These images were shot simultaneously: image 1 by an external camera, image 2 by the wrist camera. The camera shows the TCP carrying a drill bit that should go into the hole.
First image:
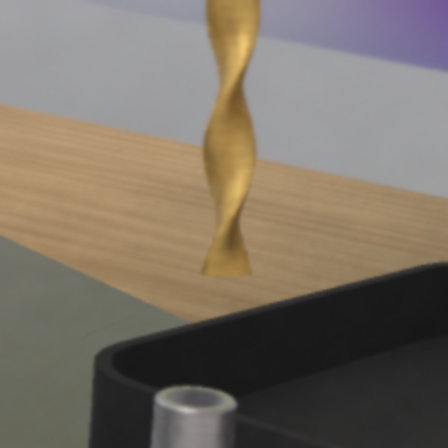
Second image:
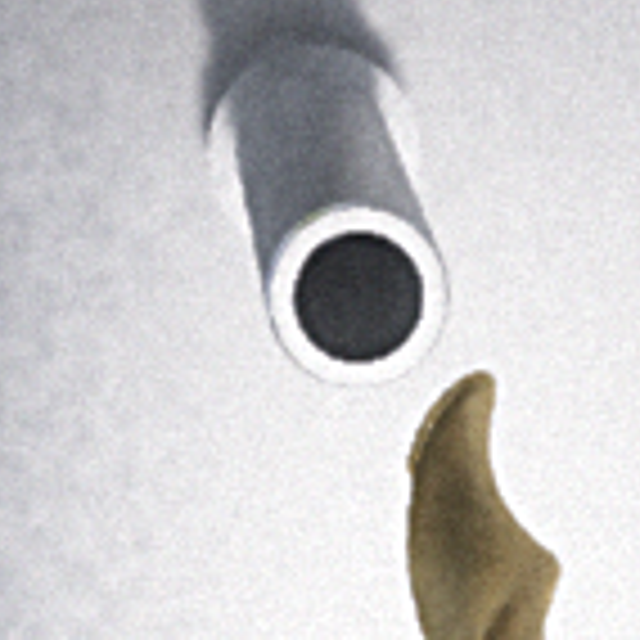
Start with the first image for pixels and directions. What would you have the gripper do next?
Swing the drill bit's back end 3° to the right and 2° nearer to the camera, pivoting on its leading end. Shift the drill bit 2.7 mm to the left and 0.6 mm further from the camera. Then push it straight in.
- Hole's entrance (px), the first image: (196, 398)
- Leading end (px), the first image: (226, 273)
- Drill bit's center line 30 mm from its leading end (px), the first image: (231, 55)
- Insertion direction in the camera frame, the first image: [-0.13, 0.93, 0.35]
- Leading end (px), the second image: (452, 427)
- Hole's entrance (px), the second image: (358, 297)
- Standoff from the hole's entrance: 18.7 mm
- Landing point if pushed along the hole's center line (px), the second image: (398, 277)
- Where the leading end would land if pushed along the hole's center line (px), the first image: (215, 401)
